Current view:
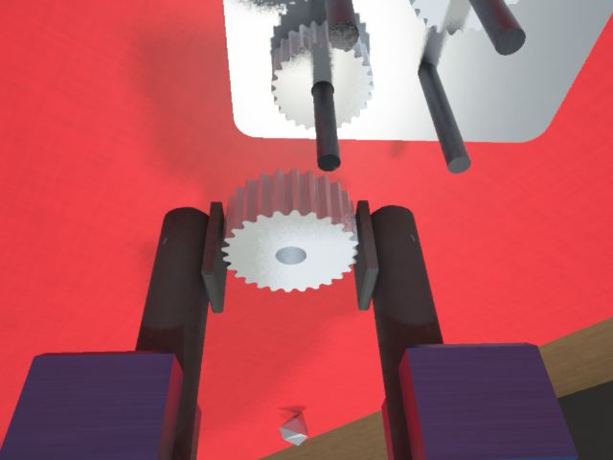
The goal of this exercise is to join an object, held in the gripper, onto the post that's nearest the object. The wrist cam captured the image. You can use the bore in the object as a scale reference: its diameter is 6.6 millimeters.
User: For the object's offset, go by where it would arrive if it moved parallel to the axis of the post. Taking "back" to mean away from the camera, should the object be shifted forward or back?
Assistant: forward

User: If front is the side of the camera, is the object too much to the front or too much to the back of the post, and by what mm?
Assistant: Too much to the back, 3 mm.

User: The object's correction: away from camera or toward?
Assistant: Toward the camera.

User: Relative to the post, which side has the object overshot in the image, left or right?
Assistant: Left

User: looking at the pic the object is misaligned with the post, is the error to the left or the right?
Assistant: to the left
